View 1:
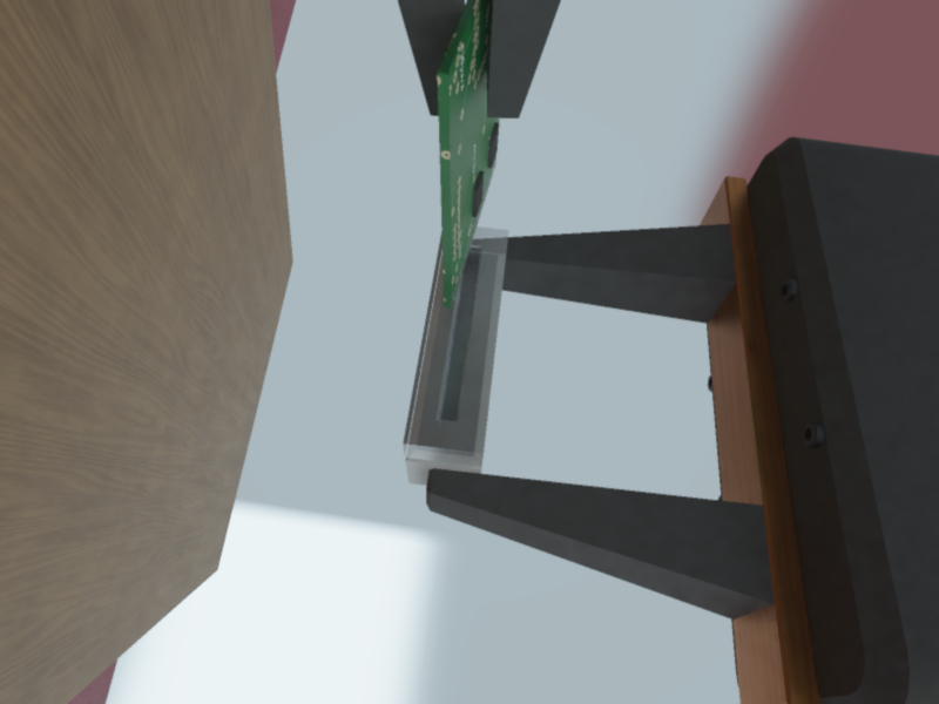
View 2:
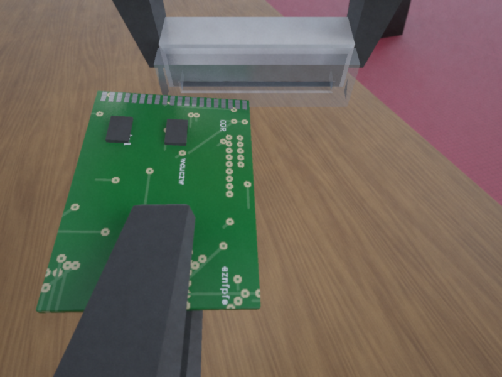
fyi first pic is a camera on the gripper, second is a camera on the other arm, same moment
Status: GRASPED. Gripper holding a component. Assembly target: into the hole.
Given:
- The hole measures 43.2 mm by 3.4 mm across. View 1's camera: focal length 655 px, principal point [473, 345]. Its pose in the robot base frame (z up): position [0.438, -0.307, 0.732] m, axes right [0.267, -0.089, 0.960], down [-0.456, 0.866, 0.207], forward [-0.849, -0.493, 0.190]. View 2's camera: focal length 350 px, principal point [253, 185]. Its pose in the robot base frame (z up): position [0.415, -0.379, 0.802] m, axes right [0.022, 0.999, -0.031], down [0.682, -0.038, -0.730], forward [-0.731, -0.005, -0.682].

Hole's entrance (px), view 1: [461, 325]
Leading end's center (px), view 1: [471, 231]
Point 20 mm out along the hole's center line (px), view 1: [463, 266]
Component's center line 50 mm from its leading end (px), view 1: [478, 28]
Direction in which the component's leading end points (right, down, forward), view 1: [-0.03, 0.48, 0.88]
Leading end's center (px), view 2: [175, 97]
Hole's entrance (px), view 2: [256, 87]
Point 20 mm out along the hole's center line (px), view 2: [257, 141]
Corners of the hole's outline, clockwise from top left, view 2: [179, 82], [333, 82], [331, 91], [182, 91]
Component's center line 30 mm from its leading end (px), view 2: [166, 187]
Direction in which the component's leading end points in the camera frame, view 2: [-0.05, -0.84, 0.54]
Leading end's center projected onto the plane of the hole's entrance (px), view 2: [177, 88]
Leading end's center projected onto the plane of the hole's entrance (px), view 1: [471, 242]
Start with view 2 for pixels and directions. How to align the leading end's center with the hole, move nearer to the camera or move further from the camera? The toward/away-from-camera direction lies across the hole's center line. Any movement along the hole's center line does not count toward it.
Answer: Nearer
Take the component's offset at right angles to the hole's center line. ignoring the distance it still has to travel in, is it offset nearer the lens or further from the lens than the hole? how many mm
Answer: further from the lens, 4.0 mm
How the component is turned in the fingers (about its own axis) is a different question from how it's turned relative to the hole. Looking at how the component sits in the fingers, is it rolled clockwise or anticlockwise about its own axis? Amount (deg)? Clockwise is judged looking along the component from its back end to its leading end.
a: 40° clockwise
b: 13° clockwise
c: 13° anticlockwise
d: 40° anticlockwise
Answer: b
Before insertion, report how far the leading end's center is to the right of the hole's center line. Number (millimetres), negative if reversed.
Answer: -22.4
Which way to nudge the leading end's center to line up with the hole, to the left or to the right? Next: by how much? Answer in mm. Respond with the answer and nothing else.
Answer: Right, 22.4 mm
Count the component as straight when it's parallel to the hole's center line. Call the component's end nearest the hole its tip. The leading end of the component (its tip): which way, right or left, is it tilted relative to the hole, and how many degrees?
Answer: Left, 3°
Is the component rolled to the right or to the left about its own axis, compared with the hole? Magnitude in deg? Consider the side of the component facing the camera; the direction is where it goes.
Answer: Right, 7°
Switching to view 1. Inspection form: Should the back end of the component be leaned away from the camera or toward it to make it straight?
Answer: The back end should be leaned 3° away from the camera.
